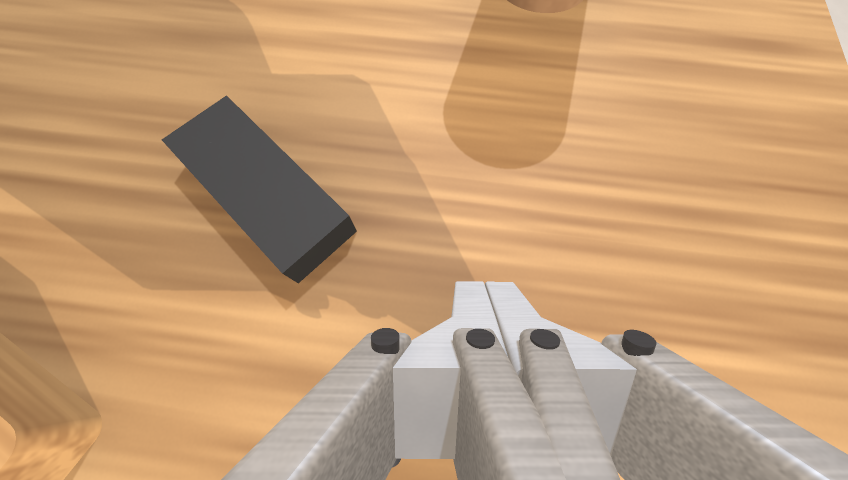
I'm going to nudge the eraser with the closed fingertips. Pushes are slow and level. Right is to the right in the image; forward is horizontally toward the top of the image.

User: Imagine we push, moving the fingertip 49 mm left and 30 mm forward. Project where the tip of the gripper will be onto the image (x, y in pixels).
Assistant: [291, 201]

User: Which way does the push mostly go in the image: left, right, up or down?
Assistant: left

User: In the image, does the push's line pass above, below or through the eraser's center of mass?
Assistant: Through it

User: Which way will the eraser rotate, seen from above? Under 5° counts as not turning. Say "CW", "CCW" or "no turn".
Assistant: no turn
